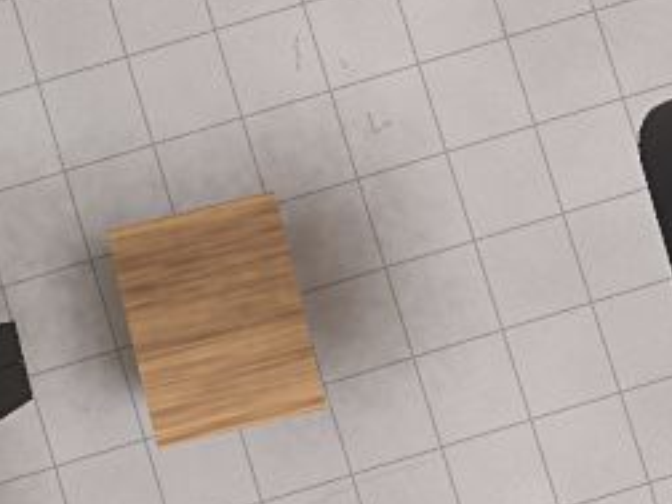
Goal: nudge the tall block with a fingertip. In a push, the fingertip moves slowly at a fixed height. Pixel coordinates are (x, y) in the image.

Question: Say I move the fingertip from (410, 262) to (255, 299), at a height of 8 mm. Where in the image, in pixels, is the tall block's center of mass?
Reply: (215, 312)

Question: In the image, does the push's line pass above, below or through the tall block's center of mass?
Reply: Through it

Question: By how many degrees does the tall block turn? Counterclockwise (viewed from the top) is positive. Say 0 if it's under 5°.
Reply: 0
